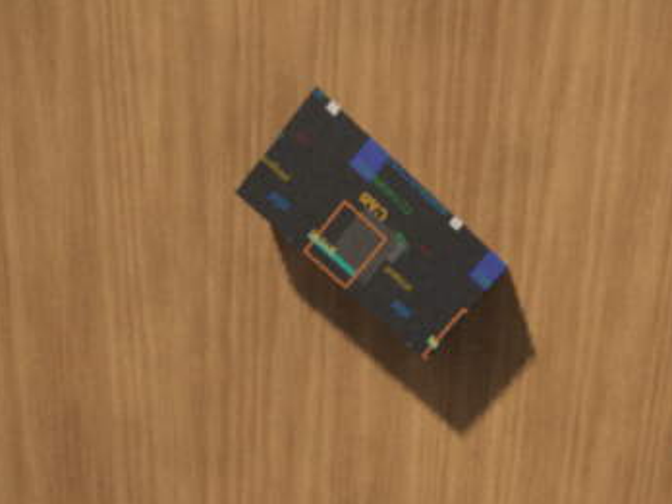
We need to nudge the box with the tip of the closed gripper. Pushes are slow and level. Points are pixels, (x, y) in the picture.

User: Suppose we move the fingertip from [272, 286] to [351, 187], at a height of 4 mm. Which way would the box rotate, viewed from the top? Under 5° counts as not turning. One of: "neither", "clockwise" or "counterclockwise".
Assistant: clockwise
